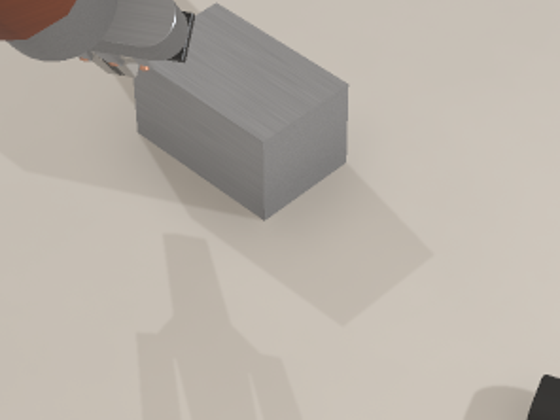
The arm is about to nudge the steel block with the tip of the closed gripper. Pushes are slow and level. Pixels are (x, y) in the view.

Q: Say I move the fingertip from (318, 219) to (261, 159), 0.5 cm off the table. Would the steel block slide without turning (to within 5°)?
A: Yes
